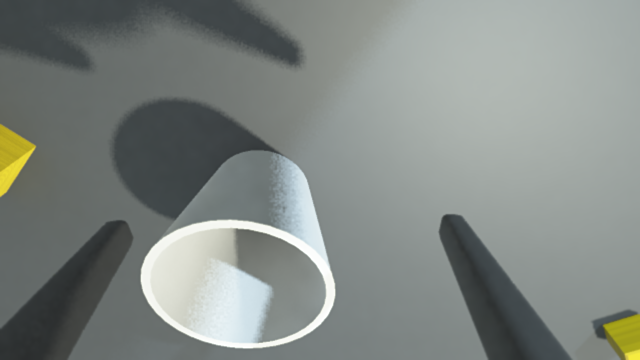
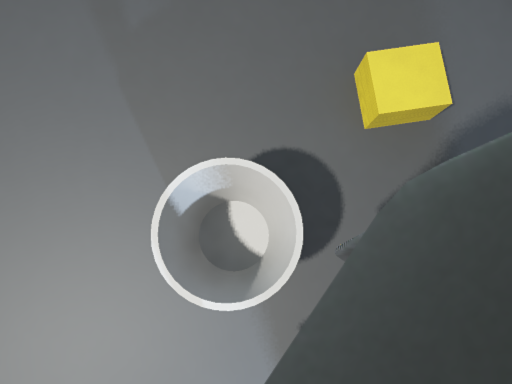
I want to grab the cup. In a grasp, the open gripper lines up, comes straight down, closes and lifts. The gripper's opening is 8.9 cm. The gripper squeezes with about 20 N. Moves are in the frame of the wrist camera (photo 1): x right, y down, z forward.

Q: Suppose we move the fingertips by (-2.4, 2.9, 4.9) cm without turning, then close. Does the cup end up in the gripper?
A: Yes.

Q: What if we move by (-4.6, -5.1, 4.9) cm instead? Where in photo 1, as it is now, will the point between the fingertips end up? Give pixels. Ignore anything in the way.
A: (188, 92)

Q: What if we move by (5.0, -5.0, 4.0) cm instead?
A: (421, 89)

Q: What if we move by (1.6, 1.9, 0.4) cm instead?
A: (341, 289)
